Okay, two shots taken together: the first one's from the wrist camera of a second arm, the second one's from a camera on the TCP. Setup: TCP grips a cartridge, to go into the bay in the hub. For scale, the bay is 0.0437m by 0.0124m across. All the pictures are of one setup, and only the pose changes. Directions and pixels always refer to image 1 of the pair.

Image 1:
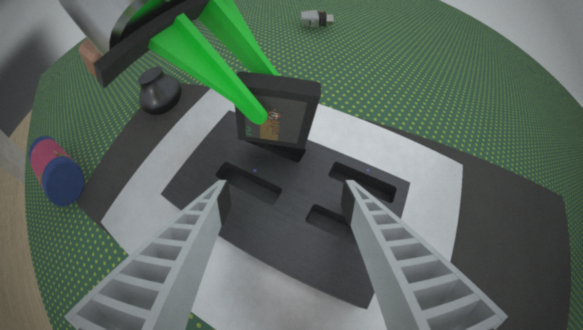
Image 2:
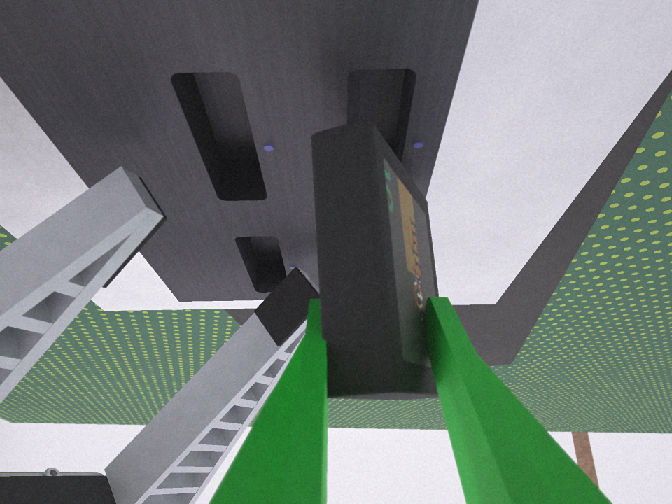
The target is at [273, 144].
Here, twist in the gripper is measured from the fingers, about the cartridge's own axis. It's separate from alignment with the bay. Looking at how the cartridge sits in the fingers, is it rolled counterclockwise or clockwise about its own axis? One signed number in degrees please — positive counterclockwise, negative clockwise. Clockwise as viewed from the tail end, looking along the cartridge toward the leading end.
22
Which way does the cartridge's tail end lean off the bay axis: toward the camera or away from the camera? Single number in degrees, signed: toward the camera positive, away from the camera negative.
3
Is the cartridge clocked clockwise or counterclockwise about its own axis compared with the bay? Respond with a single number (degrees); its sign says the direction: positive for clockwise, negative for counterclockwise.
-22

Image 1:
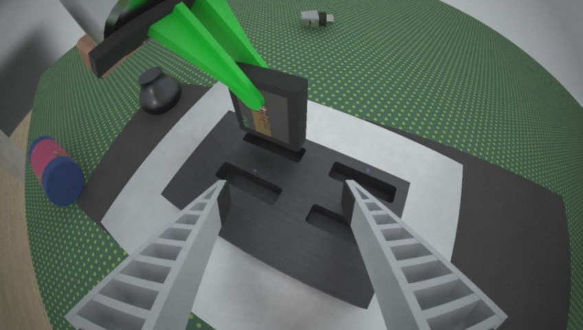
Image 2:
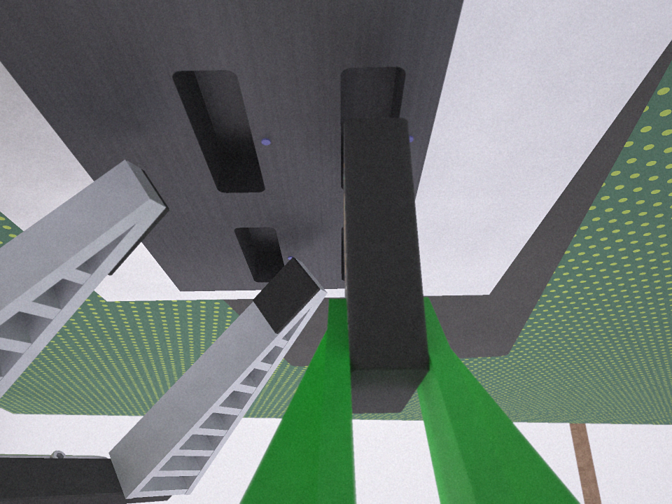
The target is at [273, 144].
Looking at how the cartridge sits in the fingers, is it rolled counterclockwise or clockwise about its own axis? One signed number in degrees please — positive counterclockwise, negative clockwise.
0
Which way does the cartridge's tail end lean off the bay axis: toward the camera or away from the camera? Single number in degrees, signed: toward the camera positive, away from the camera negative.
0
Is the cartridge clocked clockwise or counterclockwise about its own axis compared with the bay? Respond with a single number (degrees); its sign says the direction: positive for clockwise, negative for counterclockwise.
0

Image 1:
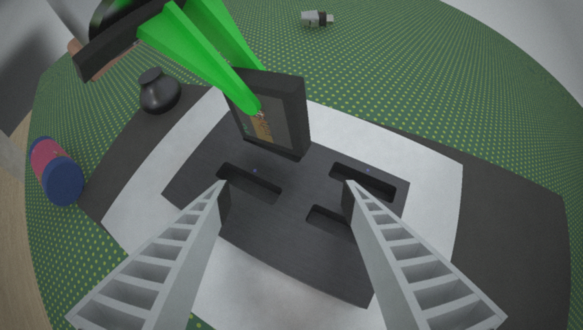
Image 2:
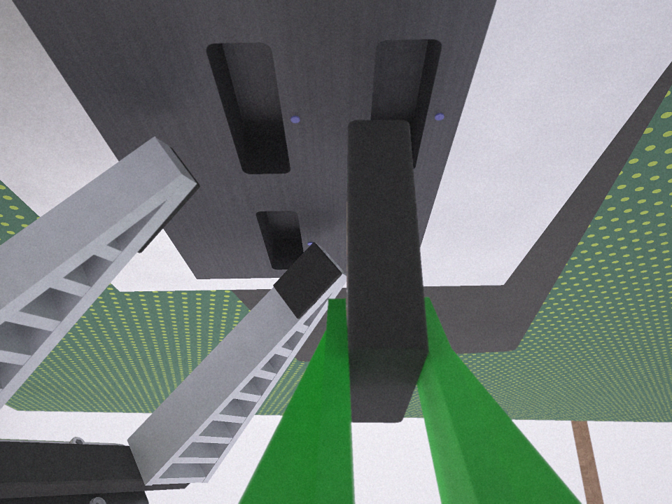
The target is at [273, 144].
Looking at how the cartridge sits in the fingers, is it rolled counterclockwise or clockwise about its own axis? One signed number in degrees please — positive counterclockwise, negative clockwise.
0
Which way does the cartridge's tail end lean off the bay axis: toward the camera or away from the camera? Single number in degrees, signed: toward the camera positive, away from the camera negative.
-3
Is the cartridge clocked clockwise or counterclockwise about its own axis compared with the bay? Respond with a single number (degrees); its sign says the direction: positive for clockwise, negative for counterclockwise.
0

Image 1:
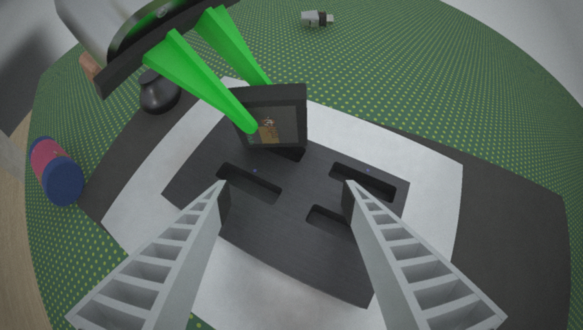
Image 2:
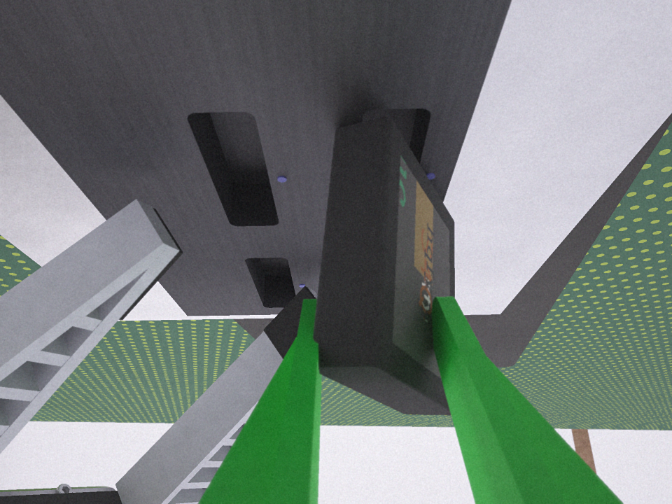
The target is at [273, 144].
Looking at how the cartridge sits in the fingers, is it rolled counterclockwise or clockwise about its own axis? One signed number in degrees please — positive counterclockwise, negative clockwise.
26
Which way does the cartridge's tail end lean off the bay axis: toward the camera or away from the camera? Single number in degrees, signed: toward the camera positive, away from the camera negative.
5
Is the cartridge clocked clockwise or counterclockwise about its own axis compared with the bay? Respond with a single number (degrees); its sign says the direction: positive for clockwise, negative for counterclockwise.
-26

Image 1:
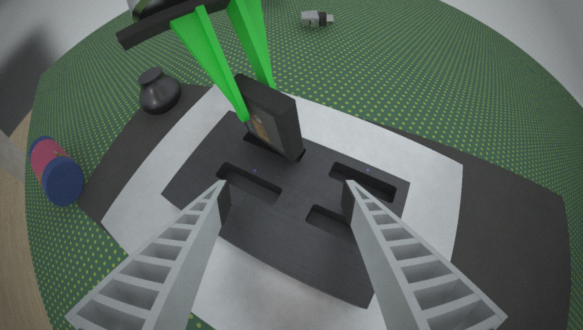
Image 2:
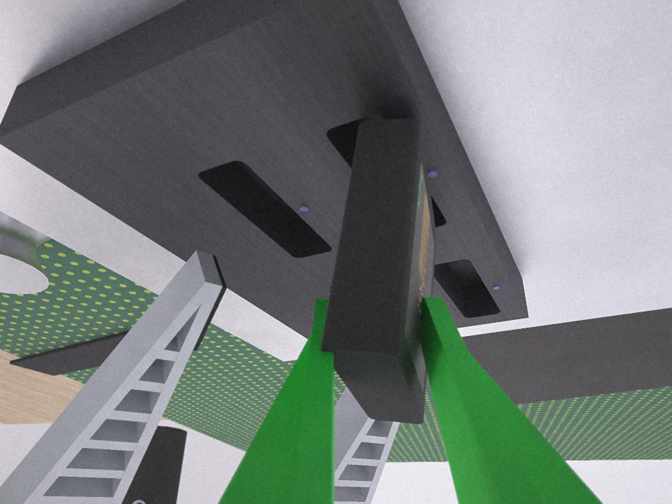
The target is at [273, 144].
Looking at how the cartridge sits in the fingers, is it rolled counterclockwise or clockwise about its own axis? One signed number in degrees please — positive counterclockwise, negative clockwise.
13
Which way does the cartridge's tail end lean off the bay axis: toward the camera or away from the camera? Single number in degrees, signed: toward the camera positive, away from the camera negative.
3
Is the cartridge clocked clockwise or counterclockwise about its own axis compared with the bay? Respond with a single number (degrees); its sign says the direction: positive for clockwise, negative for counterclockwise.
13

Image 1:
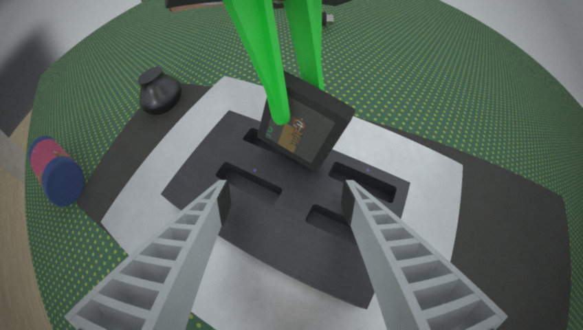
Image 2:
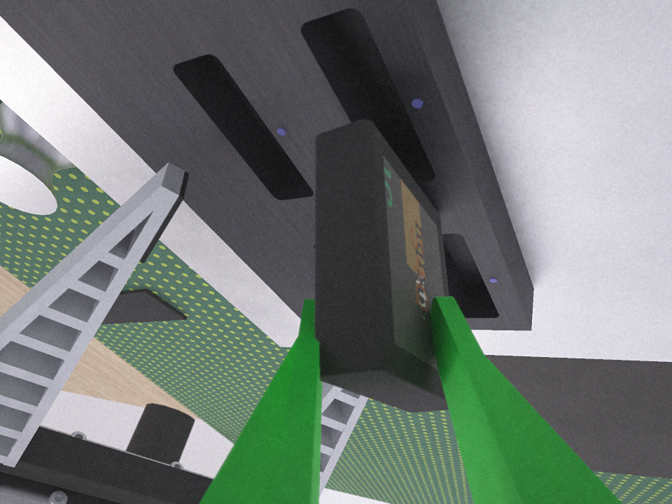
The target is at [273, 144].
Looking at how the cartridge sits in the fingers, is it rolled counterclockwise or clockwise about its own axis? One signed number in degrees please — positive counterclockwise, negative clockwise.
27
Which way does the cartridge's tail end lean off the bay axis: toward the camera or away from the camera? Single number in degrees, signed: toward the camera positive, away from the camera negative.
-1
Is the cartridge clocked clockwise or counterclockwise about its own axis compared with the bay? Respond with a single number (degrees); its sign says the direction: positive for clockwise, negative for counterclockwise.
0
